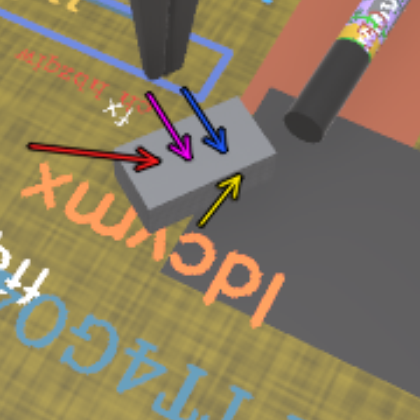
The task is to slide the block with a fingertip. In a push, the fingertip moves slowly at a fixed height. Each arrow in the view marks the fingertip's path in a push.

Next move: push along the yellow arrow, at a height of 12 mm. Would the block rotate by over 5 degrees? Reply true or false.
true
